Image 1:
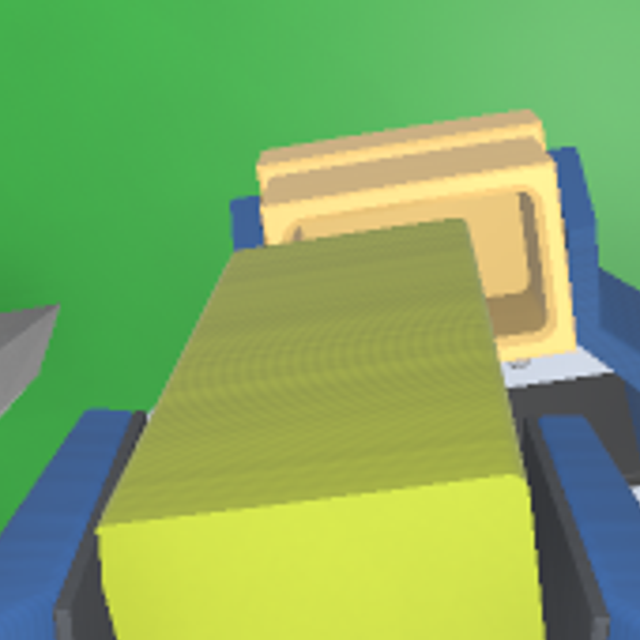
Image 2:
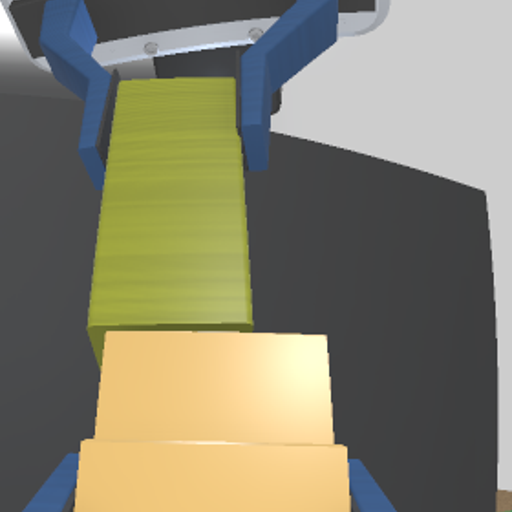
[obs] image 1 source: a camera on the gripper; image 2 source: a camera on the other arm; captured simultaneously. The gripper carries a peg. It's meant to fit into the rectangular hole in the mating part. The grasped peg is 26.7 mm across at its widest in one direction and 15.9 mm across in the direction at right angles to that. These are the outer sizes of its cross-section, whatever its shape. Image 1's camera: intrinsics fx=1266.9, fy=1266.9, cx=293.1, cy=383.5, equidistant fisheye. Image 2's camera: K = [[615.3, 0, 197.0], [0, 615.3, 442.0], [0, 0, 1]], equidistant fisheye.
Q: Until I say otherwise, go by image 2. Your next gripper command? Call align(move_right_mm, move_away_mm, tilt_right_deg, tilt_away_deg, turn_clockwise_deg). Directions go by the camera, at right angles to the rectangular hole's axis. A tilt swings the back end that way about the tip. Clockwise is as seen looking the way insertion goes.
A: align(7.5, 0.1, 2, -1, 0)

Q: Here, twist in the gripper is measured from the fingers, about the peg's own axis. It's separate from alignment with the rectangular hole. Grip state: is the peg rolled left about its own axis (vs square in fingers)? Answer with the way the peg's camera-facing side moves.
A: no
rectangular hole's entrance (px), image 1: [422, 280]
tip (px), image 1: [358, 301]
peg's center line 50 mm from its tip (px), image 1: [337, 490]
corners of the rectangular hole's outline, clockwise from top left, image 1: [289, 228], [533, 191], [550, 332], [314, 368]
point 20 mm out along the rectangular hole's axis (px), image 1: [432, 335]
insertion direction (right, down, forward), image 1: [0.05, -0.35, 0.94]
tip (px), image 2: [171, 349]
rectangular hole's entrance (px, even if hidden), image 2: [215, 366]
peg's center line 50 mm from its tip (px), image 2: [176, 153]
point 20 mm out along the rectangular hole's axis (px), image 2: [217, 271]
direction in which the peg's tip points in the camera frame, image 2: [0.00, 0.92, -0.38]
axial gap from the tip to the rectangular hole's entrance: 3 mm
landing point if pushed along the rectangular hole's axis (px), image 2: [170, 364]
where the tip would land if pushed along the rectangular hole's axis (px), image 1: [358, 294]
